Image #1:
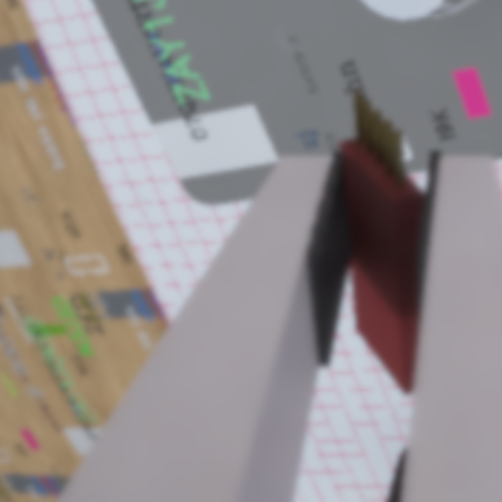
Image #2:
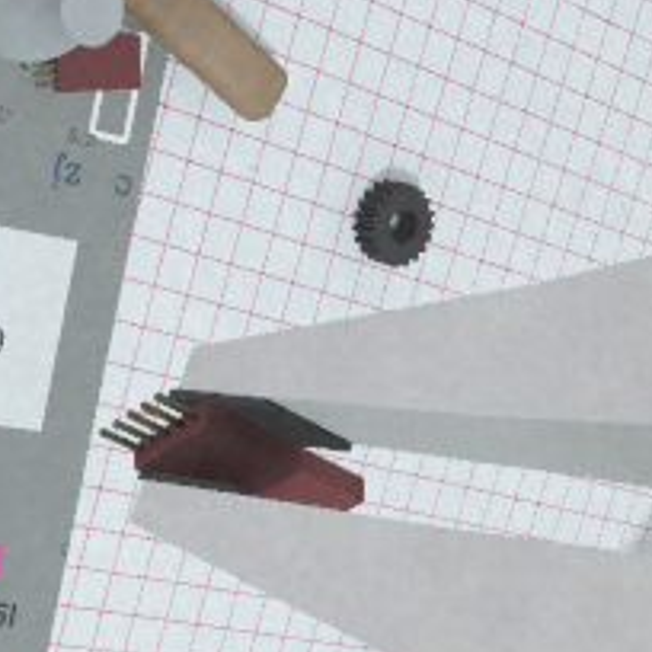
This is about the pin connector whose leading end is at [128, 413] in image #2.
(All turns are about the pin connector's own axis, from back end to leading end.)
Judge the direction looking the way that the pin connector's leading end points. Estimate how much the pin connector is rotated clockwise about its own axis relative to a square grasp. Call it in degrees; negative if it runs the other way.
29
